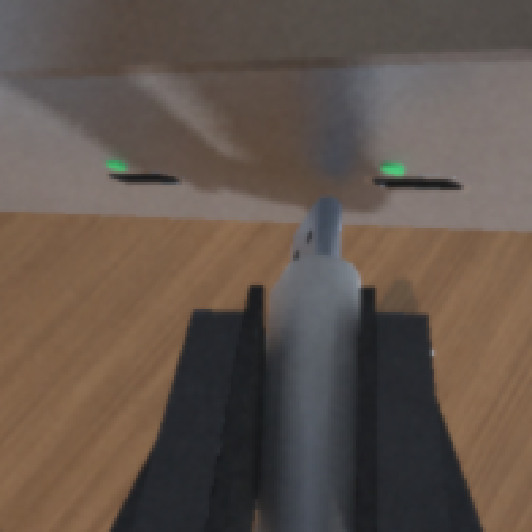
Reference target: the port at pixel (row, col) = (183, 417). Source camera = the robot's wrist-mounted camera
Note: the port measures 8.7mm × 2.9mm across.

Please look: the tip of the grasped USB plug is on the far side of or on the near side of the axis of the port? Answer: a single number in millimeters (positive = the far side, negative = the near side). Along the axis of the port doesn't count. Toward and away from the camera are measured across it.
10.4
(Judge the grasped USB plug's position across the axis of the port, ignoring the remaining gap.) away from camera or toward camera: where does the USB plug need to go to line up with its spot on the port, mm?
toward camera, 10.4 mm
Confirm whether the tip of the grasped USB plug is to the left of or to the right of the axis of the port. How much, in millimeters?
Left, 8.1 mm
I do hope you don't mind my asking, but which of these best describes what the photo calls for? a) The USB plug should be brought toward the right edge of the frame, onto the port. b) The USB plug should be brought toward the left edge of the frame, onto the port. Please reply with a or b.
a
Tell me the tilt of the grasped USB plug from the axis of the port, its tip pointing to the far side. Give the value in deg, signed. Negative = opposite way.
21
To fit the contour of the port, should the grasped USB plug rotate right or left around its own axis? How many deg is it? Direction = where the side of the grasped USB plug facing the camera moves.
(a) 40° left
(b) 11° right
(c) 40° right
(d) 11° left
c
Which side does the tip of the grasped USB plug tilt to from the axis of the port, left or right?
Left
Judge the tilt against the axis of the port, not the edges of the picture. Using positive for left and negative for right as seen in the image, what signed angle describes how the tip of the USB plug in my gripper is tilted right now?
9°
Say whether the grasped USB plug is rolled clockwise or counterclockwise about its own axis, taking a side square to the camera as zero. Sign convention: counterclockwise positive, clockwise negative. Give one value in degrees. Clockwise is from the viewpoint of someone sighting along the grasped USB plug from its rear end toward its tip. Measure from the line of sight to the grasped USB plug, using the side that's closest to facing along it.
-19
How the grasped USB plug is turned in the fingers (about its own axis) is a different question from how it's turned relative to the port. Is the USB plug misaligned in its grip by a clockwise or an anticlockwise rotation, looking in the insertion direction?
Clockwise
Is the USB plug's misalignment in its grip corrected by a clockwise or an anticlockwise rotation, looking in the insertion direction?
Anticlockwise
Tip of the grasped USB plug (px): (317, 219)
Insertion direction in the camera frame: [0.20, -0.94, 0.26]
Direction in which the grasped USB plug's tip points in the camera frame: [0.03, -0.81, 0.58]
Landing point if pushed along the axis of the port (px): (321, 196)
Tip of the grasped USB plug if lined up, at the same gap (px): (412, 208)
